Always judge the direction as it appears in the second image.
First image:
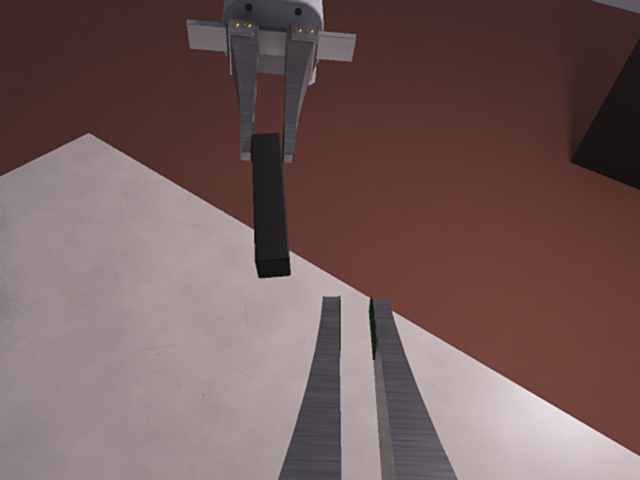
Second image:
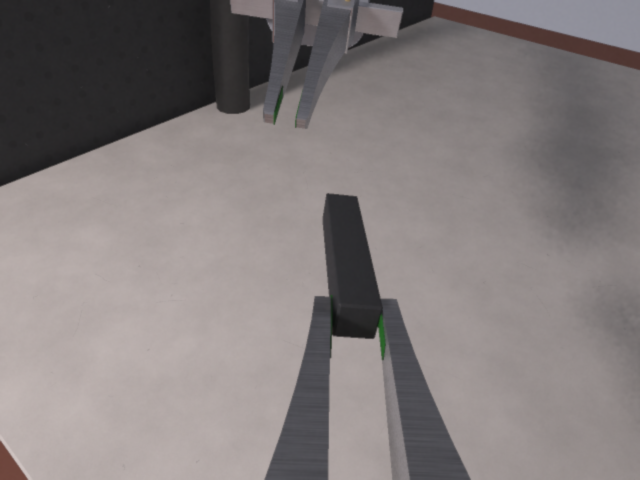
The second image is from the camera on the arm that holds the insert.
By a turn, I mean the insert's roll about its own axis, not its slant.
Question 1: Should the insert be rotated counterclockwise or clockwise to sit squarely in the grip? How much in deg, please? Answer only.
counterclockwise, 6°

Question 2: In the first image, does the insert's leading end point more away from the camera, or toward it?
toward

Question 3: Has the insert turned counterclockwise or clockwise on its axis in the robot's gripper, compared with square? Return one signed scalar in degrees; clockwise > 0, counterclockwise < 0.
6
